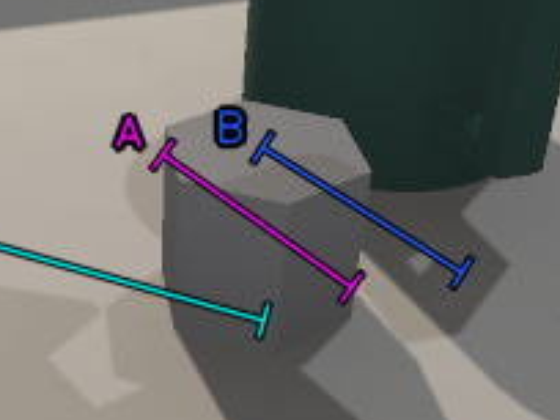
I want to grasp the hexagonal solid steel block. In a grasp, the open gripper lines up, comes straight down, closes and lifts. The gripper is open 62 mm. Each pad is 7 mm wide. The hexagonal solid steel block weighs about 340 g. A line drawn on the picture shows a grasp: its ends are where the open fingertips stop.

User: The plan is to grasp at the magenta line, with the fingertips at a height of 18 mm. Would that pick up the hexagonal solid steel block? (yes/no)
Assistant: yes
